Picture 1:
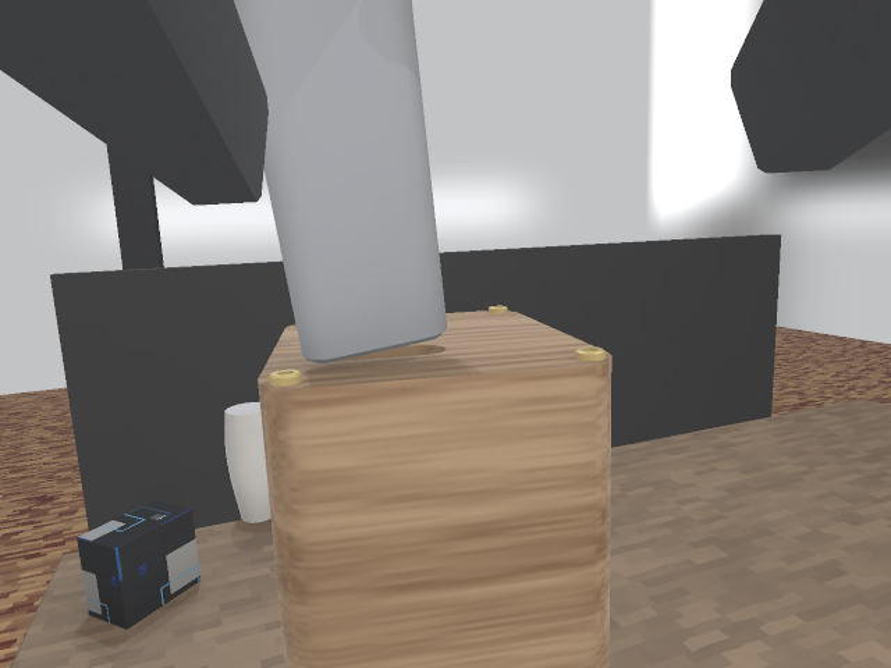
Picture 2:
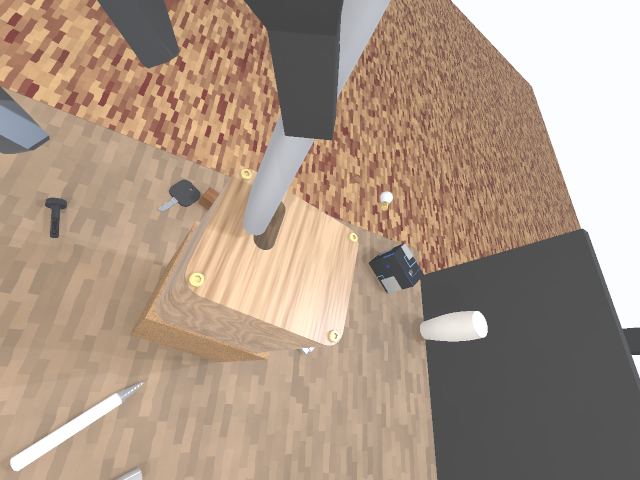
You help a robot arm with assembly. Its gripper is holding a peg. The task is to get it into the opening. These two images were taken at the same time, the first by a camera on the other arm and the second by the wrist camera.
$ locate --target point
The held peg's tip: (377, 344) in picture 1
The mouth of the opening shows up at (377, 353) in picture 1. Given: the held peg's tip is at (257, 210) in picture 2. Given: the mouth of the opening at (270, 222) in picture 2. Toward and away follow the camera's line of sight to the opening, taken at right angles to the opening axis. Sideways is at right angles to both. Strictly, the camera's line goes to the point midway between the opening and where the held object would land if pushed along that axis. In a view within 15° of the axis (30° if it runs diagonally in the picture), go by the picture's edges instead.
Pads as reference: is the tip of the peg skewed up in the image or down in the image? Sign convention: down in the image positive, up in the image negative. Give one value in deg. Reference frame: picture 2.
9.0
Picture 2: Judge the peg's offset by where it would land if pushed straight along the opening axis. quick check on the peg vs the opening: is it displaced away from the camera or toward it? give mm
toward the camera, 3.0 mm
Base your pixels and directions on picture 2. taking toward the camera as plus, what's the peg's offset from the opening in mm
+3.0 mm
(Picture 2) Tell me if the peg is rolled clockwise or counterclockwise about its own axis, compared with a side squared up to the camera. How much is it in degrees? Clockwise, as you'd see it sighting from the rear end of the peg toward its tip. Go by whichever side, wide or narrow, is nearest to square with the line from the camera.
10.1 deg counterclockwise
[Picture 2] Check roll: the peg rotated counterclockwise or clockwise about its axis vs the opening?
counterclockwise
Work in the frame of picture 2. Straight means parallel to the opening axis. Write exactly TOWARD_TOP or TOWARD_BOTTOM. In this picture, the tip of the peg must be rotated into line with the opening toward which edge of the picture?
TOWARD_TOP
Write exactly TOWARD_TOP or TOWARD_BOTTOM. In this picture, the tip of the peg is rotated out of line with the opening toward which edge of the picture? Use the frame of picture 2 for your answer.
TOWARD_BOTTOM
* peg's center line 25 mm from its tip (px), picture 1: (358, 223)
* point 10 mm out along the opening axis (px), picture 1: (374, 308)
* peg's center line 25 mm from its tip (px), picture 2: (272, 176)
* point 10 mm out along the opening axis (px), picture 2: (279, 215)
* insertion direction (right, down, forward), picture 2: [-0.56, 0.33, 0.77]
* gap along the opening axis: 3.7 mm
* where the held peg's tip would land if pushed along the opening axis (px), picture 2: (254, 213)
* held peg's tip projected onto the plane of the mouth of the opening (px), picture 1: (378, 362)
